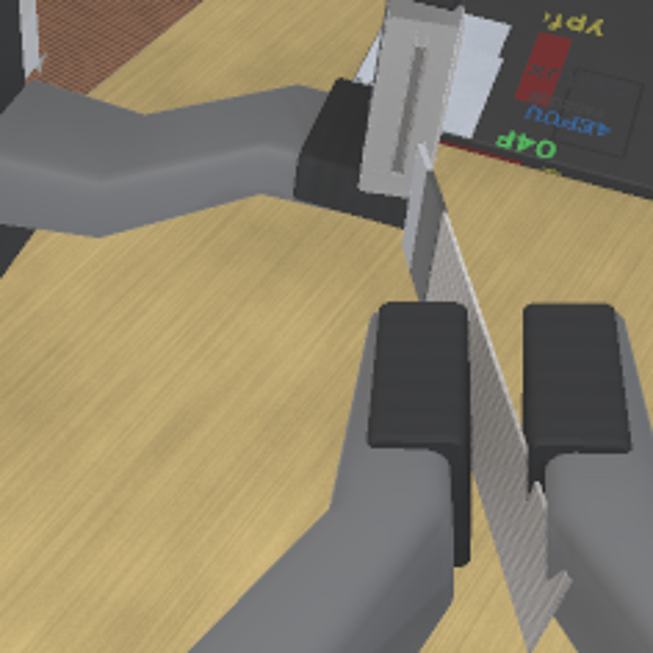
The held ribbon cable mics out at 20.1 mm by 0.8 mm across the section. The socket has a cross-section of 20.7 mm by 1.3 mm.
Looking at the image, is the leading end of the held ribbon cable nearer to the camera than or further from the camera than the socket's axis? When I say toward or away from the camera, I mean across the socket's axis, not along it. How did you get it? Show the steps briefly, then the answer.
Leading end at (412, 197), socket at (408, 114)
Gap along the axis ≈ 13.4 mm
Pushed straight in, it lands at (417, 128)
Its miss has a component of 13.2 px further from the camera
Scale that way ≈ 6.06 px/mm
Offset = 13.2 / 6.06 = 2.2 mm
Final answer: further

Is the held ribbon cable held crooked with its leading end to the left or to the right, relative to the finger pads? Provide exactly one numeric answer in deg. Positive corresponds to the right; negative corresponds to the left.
-16

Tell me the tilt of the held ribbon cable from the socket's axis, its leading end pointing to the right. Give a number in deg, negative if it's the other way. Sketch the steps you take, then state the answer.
Leading end at (412, 197)
50 mm back along its center line: (546, 612)
If it were straight, that would be at (383, 578)
The difference has a component of 172.7 px to the right
At about 11.12 px/mm, that's 172.7 / 11.12 = 15.5 mm
Its tail end leans asin(15.5 / 50) = 18° that way, so its leading end points to the left
Final answer: -18

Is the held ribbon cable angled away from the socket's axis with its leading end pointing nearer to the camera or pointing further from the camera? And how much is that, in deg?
nearer, 11°

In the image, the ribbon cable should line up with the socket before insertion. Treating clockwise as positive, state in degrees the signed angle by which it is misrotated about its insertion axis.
-4°

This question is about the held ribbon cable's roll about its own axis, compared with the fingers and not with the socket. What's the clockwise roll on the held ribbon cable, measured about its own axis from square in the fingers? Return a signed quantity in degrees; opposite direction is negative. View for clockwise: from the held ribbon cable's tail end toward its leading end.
10
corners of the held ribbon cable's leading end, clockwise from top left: (417, 144), (424, 143), (407, 244), (401, 245)
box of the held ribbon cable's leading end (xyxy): [401, 143, 424, 245]
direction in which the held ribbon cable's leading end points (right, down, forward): [-0.21, -0.75, 0.62]
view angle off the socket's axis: 38°
